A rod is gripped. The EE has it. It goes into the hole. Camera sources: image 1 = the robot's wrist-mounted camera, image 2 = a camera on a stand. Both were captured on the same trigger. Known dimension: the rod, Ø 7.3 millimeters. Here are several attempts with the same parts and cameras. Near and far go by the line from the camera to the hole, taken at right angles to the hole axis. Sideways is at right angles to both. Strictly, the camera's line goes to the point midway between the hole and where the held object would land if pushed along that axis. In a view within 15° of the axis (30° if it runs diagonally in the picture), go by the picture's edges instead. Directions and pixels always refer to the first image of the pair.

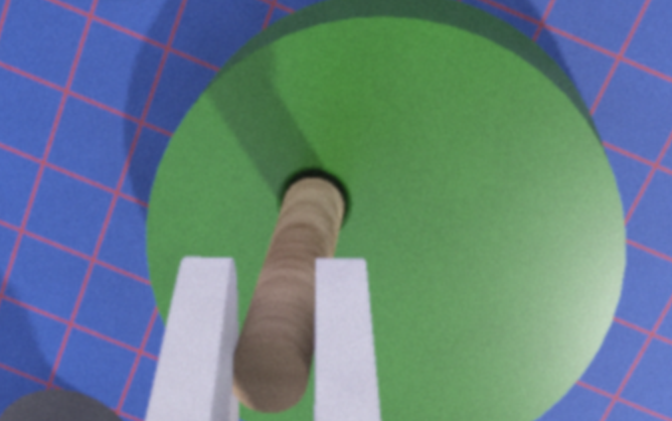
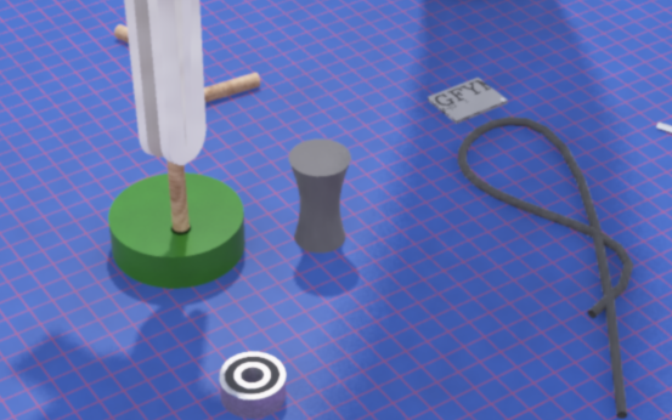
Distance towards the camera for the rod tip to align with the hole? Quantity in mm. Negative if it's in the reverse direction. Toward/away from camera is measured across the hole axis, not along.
0

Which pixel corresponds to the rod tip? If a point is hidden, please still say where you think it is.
[313, 206]

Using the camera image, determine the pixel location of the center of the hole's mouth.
[314, 203]

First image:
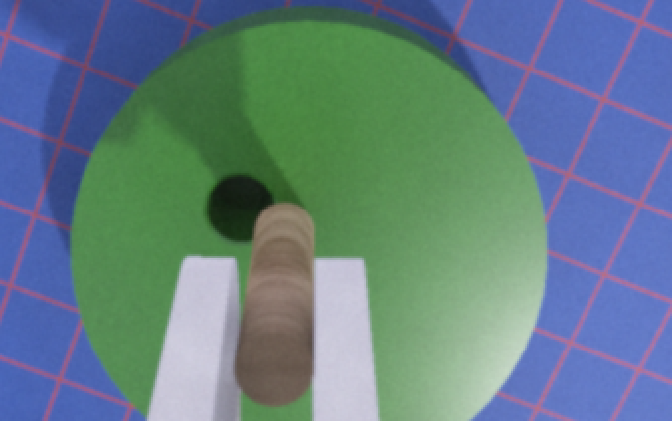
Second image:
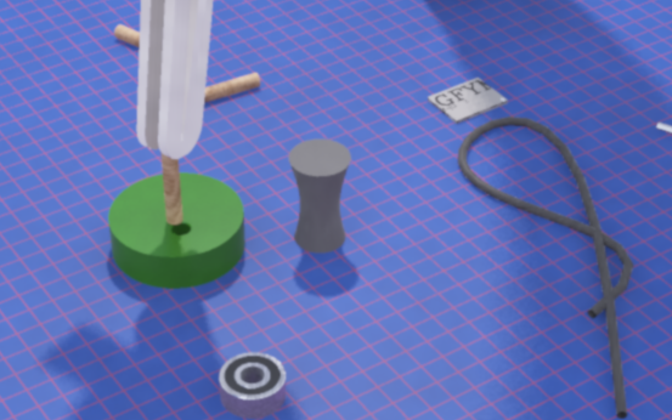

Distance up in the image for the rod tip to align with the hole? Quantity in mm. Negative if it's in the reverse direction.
+3

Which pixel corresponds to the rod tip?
[285, 231]

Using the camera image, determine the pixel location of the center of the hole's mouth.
[240, 209]

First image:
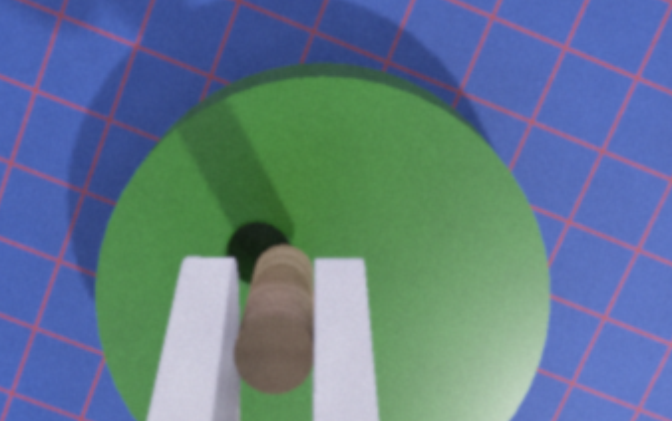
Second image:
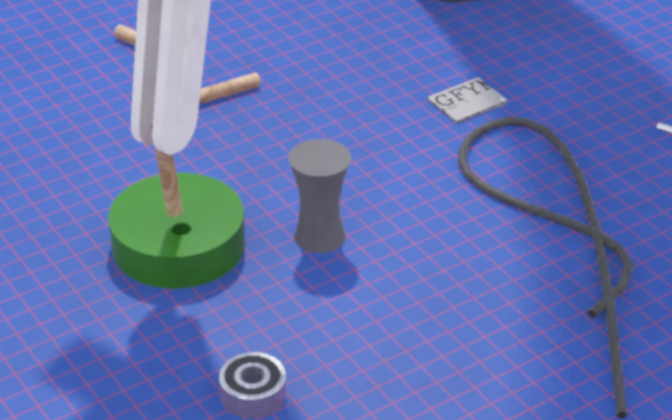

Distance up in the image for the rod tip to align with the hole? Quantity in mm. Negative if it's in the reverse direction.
+1

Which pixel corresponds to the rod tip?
[284, 274]

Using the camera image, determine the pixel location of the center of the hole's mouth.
[258, 254]

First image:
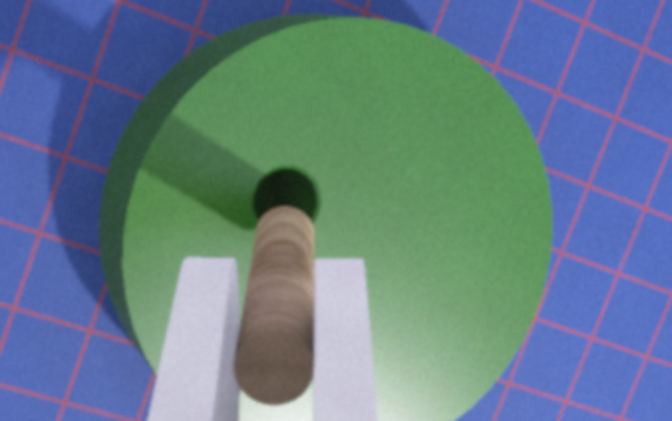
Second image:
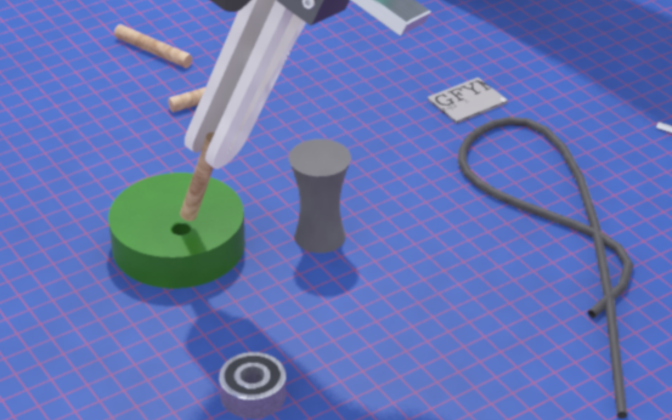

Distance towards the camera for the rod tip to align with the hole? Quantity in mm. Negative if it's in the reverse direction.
0

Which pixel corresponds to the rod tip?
[285, 235]

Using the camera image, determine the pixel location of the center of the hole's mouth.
[286, 202]
